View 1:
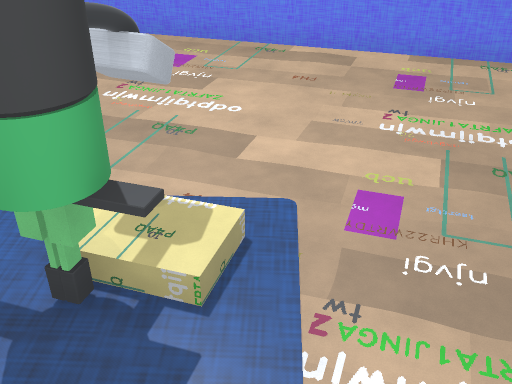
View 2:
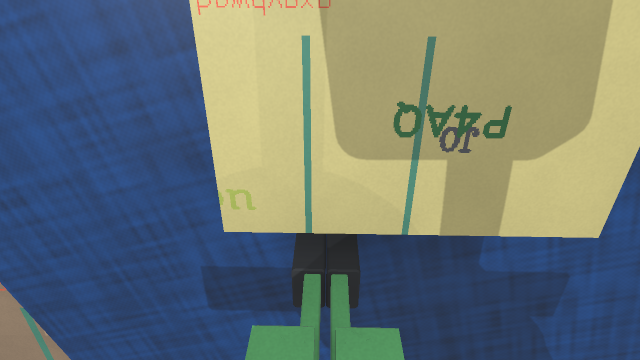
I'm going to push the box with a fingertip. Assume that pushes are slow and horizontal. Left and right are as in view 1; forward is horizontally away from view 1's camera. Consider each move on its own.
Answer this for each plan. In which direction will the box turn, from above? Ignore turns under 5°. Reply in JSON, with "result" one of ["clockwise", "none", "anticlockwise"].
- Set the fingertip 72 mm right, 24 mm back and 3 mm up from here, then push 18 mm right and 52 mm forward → {"result": "anticlockwise"}
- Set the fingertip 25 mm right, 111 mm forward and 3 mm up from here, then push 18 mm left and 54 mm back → {"result": "anticlockwise"}
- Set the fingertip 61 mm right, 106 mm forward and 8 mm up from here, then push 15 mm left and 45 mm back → {"result": "none"}
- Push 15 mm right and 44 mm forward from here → {"result": "clockwise"}
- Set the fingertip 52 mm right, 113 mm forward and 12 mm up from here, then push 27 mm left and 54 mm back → {"result": "anticlockwise"}
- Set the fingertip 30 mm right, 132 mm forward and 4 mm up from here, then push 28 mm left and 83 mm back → {"result": "anticlockwise"}
